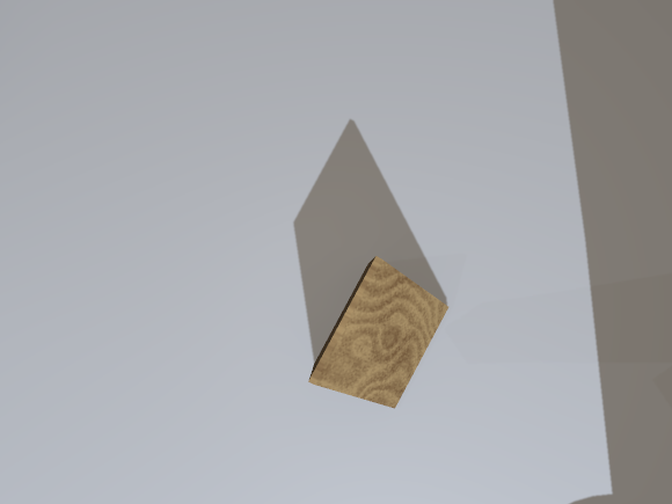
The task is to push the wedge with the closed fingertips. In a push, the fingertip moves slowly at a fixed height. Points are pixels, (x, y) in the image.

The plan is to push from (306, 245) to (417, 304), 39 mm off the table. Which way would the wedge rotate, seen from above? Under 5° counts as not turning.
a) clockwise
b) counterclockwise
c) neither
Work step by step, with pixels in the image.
In the image, it goes mostly right.
The center of mass is at (371, 331). Projected to the push's height, it's at (376, 336).
The push's line passes above the center of mass.
Pushing right, above the center of mass, turns it clockwise.
Answer: a
